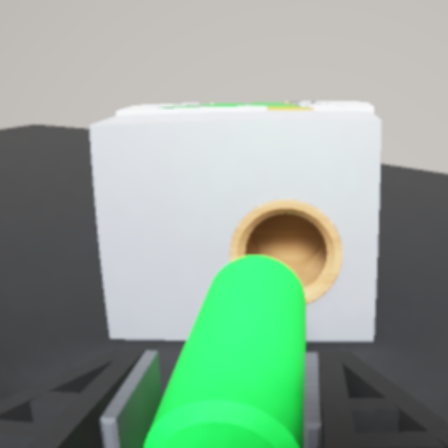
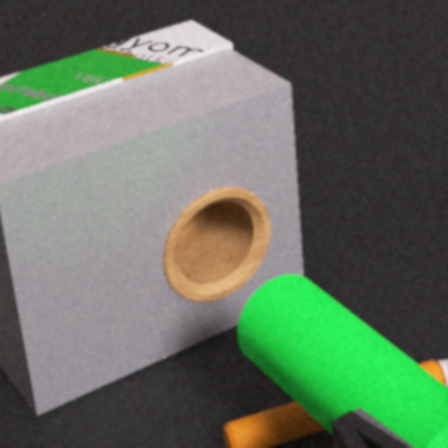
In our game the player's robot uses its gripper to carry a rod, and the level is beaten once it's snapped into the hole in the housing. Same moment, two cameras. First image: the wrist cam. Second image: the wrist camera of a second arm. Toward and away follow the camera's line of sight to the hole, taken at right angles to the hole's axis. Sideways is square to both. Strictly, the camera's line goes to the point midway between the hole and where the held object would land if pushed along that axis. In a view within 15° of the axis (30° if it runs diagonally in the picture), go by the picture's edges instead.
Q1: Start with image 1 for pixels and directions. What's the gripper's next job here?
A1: Move the rod 5.5 mm to the right. Then slide it straight in.
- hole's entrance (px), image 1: [285, 255]
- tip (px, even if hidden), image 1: [257, 299]
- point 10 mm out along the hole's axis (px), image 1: [284, 267]
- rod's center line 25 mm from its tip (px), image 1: [247, 348]
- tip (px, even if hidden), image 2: [273, 314]
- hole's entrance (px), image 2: [220, 246]
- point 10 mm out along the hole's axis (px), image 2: [241, 263]
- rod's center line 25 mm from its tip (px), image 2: [338, 368]
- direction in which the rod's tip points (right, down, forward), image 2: [-0.56, -0.30, 0.77]
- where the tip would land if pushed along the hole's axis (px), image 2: [201, 253]
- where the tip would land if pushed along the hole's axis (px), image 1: [265, 254]
